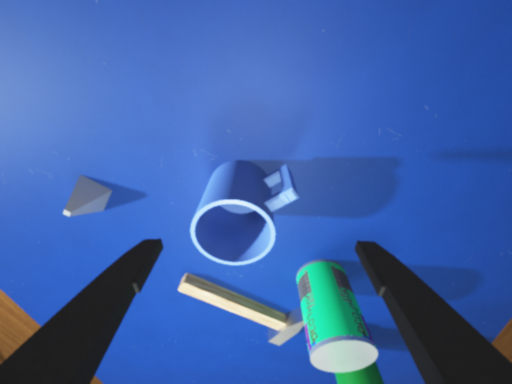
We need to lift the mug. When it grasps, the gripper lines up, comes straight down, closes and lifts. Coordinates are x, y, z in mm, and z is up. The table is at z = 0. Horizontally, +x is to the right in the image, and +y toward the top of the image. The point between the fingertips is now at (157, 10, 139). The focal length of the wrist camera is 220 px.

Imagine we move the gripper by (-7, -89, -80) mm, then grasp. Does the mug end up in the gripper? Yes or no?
No
